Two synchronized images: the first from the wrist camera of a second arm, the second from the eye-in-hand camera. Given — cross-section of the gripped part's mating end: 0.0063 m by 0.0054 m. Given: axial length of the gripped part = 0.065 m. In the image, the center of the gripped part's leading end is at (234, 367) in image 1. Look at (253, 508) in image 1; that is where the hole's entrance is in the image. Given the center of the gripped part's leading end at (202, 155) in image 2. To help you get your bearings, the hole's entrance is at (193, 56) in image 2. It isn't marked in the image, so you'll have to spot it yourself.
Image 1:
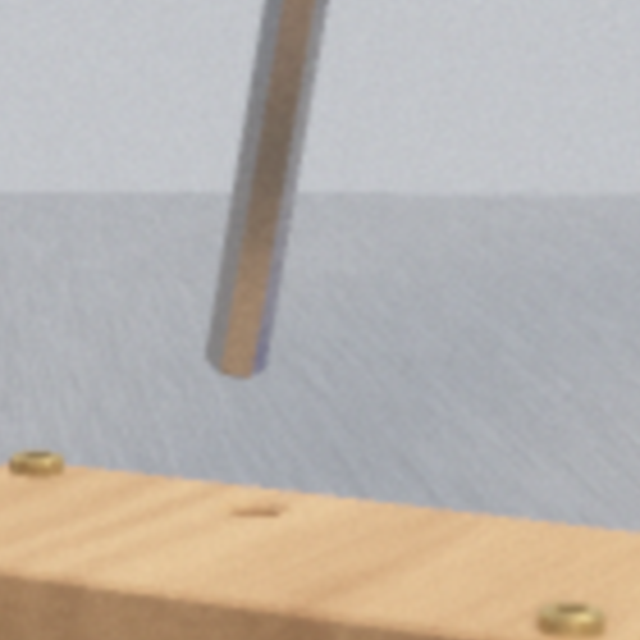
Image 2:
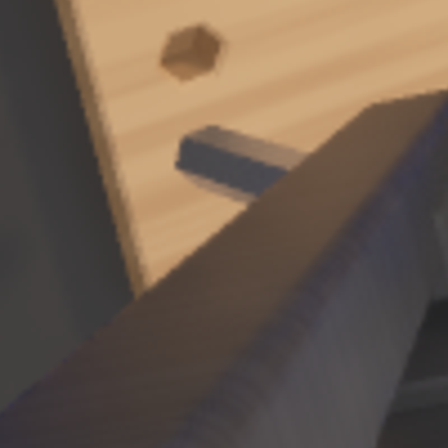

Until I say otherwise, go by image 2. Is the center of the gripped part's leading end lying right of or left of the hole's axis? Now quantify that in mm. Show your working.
Tip at (202, 155), hole at (193, 56)
Gap along the axis ≈ 12.7 mm
Pushed straight in, it lands at (161, 105)
Its miss has a component of 39.2 px left
Scale that way ≈ 9.92 px/mm
Offset = 39.2 / 9.92 = 4.0 mm
Answer: Left, 4.0 mm
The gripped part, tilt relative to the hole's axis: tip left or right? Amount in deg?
Left, 7°
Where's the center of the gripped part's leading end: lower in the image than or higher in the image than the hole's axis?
Lower
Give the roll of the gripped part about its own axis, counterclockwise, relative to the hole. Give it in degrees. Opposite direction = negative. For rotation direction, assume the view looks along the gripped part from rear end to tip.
-1
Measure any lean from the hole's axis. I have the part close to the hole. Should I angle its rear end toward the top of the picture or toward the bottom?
Bottom
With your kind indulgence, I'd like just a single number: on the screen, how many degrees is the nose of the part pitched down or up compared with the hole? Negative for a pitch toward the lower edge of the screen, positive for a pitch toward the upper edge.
-15°
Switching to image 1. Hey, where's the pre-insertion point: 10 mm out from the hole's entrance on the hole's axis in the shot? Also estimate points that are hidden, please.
(253, 404)
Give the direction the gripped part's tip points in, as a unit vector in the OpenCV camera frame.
[-0.14, 0.98, 0.16]
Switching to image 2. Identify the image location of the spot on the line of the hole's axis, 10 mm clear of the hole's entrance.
(226, 93)
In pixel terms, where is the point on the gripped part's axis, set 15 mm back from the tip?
(268, 176)
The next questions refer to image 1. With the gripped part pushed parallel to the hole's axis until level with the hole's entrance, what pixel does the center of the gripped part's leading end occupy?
(234, 496)
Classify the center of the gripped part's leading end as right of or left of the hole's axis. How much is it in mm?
Left, 1.9 mm
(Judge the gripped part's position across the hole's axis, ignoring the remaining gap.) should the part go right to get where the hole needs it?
yes
